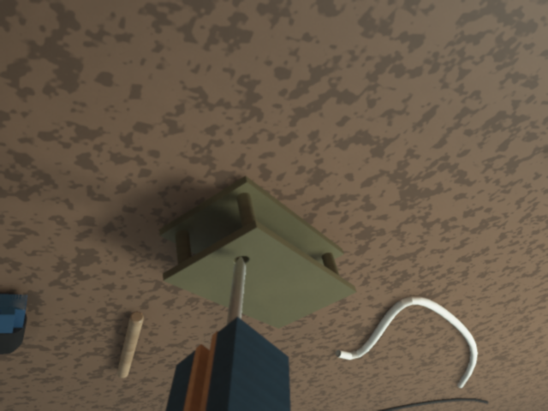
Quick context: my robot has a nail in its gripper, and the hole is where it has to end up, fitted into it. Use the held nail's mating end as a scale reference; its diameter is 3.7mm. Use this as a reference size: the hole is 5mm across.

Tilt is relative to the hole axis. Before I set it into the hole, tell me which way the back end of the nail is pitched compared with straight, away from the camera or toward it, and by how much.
Toward the camera by 27°

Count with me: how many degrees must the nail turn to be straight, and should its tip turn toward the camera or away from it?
27 degrees, toward the camera.

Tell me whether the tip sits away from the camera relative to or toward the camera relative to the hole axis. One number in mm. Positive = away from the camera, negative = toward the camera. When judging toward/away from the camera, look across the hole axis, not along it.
-4
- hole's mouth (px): [241, 260]
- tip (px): [240, 257]
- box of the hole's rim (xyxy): [233, 256, 248, 264]
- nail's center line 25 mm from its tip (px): [235, 305]
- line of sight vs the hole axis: 59°
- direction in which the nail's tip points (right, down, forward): [0.00, -0.45, 0.89]
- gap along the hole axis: 1 mm
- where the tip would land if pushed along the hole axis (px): [240, 253]
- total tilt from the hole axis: 29°
